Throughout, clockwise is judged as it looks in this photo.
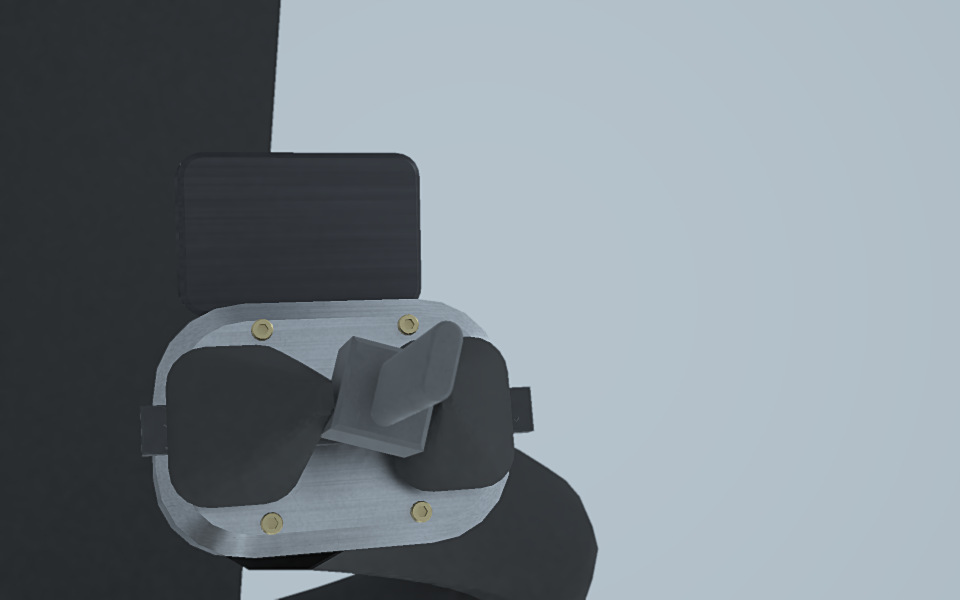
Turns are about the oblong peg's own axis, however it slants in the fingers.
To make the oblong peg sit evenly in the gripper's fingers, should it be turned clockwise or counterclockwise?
Counterclockwise

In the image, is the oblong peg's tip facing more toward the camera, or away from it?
Toward
